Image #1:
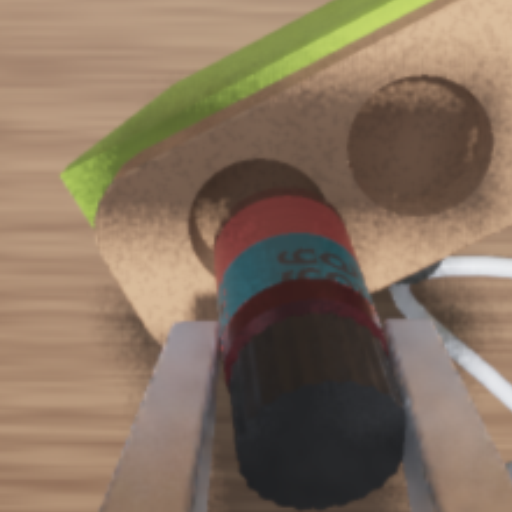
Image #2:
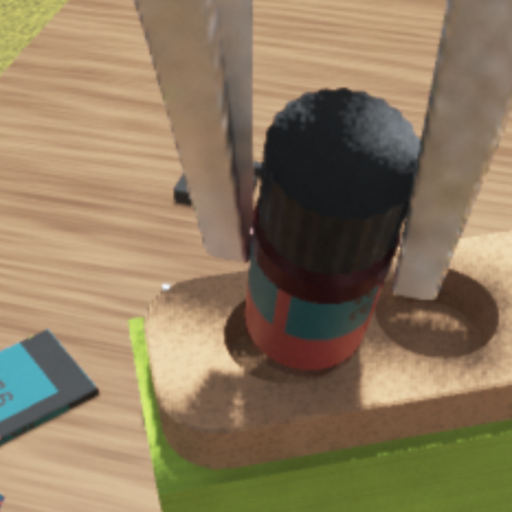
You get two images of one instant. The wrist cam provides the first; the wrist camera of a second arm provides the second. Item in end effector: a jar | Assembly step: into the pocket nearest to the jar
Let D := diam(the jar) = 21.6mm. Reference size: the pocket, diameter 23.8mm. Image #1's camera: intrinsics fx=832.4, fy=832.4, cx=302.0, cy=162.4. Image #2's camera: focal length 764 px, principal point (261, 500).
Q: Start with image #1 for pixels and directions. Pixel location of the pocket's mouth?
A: (260, 227)
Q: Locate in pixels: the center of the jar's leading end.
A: (279, 239)
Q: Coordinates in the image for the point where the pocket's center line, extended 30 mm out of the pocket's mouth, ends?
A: (255, 308)
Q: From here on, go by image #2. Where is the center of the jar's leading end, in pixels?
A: (303, 328)
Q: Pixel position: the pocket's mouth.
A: (287, 334)
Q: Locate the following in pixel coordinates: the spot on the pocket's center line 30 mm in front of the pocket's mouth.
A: (293, 200)
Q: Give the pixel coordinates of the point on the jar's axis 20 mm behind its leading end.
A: (318, 264)
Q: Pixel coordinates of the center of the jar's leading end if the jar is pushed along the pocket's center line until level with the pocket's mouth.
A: (302, 340)
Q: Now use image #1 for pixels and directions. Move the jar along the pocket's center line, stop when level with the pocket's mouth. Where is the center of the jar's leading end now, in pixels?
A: (279, 231)
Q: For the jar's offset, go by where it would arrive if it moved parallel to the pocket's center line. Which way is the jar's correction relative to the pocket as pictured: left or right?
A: Left
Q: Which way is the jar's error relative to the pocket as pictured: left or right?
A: Right
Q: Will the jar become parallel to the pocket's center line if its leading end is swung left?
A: no
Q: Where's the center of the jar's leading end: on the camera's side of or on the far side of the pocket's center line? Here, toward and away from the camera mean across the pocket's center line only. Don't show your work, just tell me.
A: far side
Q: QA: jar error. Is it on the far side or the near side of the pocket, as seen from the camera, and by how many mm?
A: Far side, 0.6 mm
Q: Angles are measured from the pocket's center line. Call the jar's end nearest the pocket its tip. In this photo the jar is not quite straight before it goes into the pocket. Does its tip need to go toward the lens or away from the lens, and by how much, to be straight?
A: Away from the lens, 11°
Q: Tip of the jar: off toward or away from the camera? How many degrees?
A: Toward, 11°
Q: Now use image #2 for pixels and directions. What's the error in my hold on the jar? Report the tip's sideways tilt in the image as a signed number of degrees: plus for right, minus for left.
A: -4°
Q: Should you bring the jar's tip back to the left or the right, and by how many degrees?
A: The right, 4°
